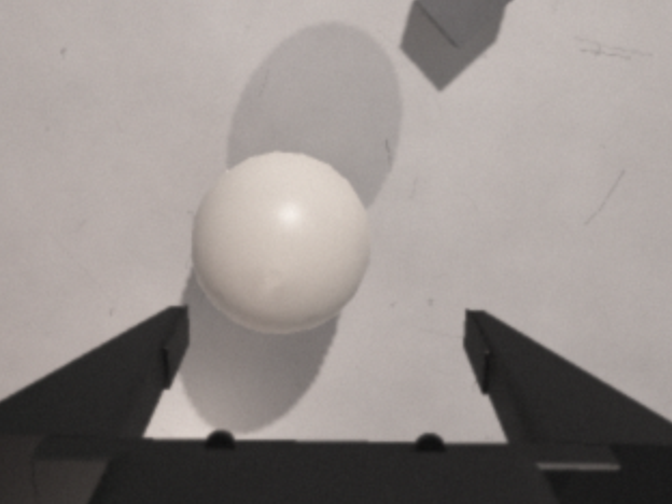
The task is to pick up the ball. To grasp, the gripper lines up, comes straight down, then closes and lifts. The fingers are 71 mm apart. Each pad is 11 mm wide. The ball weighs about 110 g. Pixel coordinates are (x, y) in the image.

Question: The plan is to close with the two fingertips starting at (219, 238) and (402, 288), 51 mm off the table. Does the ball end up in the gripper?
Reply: No.
